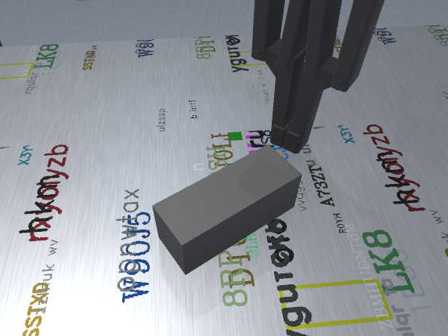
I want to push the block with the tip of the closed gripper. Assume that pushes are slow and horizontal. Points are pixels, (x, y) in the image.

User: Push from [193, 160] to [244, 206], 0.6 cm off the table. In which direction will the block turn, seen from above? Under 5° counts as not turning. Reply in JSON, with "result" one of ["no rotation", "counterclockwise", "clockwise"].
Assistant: {"result": "clockwise"}
